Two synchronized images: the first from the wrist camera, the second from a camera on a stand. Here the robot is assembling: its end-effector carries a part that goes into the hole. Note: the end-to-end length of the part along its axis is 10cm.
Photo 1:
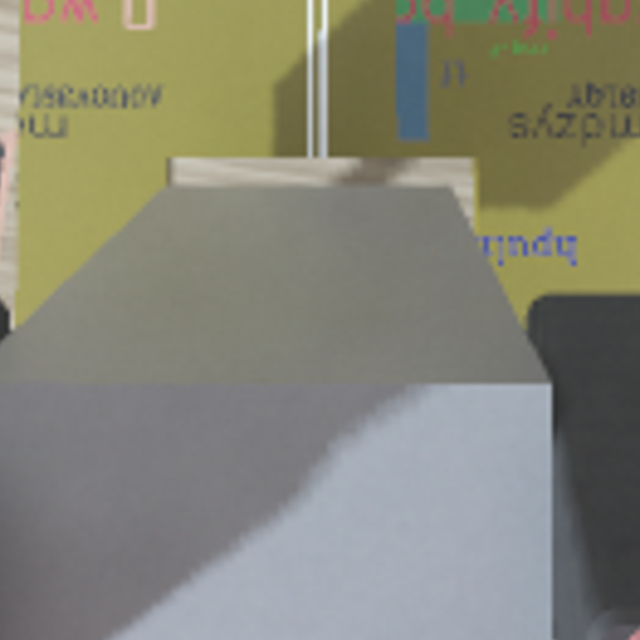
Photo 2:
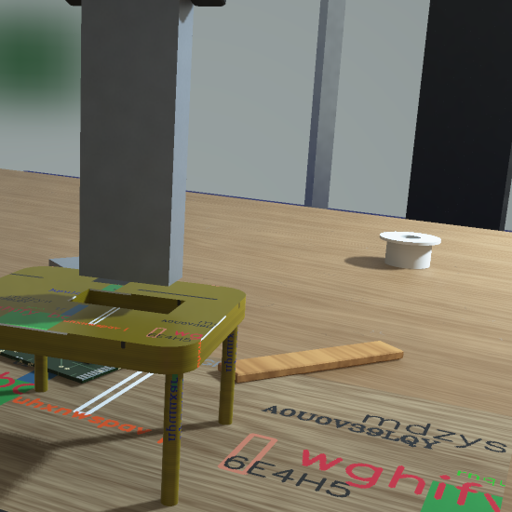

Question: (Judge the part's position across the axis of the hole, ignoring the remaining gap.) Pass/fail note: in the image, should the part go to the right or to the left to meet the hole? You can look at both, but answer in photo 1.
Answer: To the right

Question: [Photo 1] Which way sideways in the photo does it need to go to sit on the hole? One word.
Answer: right

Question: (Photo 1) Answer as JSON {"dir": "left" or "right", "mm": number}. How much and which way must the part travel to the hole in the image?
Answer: {"dir": "right", "mm": 1.2}
